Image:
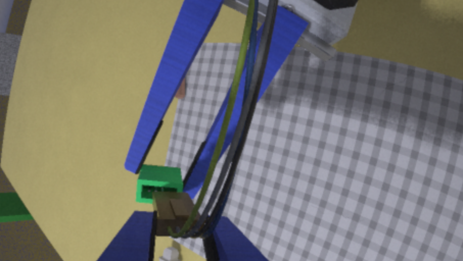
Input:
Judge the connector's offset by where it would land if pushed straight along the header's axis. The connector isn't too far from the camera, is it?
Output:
Yes, it is.
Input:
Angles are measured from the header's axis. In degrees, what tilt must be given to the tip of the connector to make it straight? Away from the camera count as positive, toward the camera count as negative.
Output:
-3°
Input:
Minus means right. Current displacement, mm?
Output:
-4.2 mm
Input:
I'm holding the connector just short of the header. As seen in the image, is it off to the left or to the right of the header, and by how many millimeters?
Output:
To the right, 4.2 mm
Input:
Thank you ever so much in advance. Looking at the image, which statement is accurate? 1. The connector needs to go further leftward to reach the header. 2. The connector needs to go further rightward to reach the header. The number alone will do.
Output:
1
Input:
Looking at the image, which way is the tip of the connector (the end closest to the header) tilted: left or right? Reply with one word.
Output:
left
